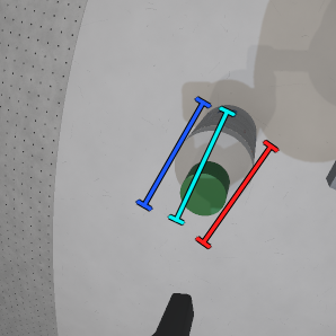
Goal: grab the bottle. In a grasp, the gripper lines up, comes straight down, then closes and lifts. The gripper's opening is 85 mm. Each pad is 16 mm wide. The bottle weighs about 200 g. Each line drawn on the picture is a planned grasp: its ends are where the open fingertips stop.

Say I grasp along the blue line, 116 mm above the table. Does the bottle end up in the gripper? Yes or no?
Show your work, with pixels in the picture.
Open fingertips: [144, 205] and [203, 102]
Way in: clear.
Between the pads: nothing. They close 7 mm to the side of it.
Answer: No
